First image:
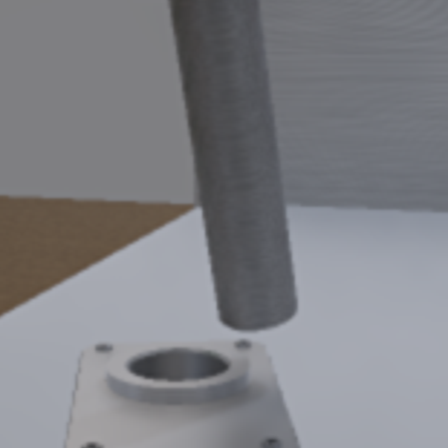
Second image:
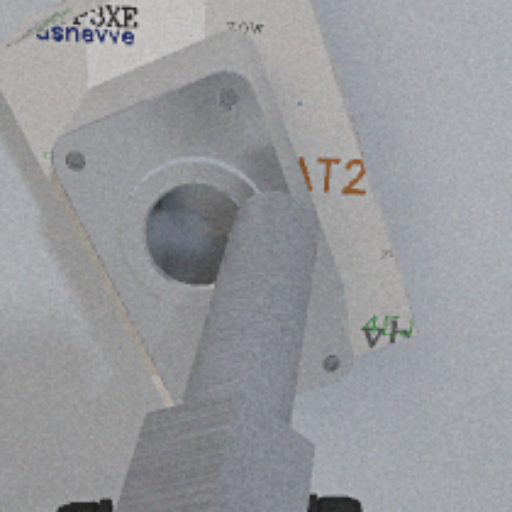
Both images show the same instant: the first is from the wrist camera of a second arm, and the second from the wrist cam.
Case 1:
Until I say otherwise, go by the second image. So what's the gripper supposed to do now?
Swing the held peg's back end 5.3° right and 8.0° towards the camera, pivoting on its leading end. Move the held peg 16.1 mm left and 7.8 mm away from the camera. Then guide it straight in.
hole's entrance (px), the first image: [178, 363]
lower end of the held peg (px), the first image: [259, 318]
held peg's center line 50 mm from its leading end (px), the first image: [226, 89]
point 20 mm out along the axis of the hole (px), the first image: [176, 276]
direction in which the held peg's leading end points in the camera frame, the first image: [0.17, 0.90, 0.40]
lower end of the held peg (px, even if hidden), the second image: [276, 229]
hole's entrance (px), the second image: [197, 238]
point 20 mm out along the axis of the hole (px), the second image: [190, 277]
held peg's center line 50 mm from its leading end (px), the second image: [243, 379]
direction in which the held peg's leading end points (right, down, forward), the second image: [0.11, -0.69, 0.71]
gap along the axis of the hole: 10.3 mm
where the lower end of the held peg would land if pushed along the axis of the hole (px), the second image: [276, 210]
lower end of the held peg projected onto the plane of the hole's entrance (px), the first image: [258, 362]
